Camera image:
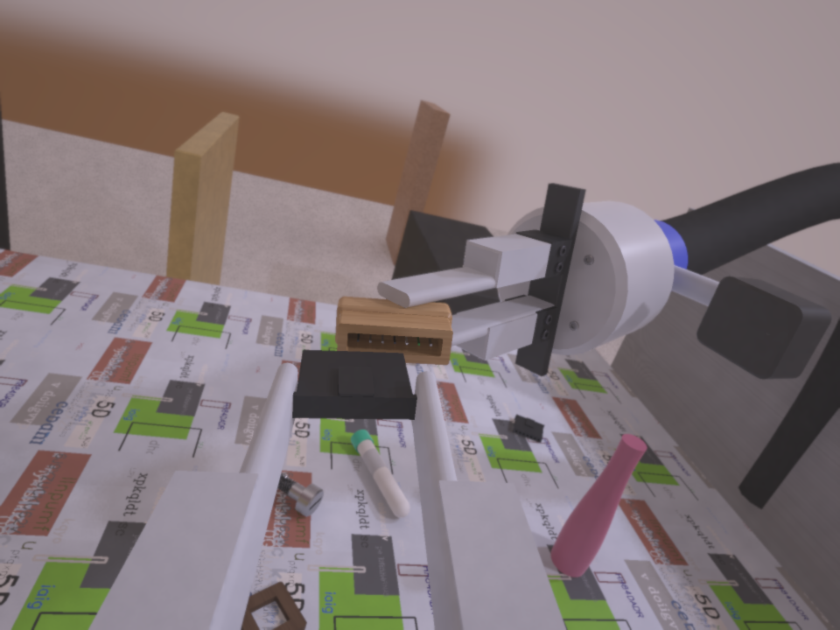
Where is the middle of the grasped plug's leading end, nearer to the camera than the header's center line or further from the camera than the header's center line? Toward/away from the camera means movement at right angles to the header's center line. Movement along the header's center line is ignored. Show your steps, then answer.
Leading end at [353, 360], header at [394, 344]
Gap along the axis ≈ 9.7 mm
Pushed straight in, it lands at [354, 347]
Its miss has a component of 2.7 px further from the camera
Scale that way ≈ 2.66 px/mm
Offset = 2.7 / 2.66 = 1.0 mm
Answer: further
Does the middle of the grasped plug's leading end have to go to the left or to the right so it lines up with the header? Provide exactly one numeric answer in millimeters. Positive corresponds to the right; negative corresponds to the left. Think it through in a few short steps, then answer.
Leading end at [353, 360], header at [394, 344]
Gap along the axis ≈ 9.7 mm
Pushed straight in, it lands at [354, 347]
Its miss has a component of 40.4 px to the left
Scale that way ≈ 2.94 px/mm
Offset = 40.4 / 2.94 = 13.7 mm
Answer: +13.7
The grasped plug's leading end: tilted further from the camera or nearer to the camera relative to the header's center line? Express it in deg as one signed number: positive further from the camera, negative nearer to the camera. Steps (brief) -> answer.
If it were straight, the grasped plug would be seen about 27° from end-on
It's seen about 28° from end-on
Its tail end leans 28 - 27 = 1° further from the camera, so its leading end points nearer to the camera
Answer: -1
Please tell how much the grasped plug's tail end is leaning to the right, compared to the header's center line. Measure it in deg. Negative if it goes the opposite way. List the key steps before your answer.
Leading end at [353, 360]
20 mm back along its center line: [354, 392]
If it were straight, that would be at [350, 391]
The difference has a component of 4.4 px to the right
At about 3.48 px/mm, that's 4.4 / 3.48 = 1.3 mm
Its tail end leans asin(1.3 / 20) = 4° that way, so its leading end points to the left
Answer: +4
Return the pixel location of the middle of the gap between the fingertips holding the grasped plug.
[356, 395]
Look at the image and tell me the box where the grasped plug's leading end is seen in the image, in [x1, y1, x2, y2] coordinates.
[301, 349, 403, 370]
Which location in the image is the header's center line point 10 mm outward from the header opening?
[395, 357]
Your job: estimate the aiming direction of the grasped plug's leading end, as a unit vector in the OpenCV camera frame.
[-0.14, -0.40, 0.91]
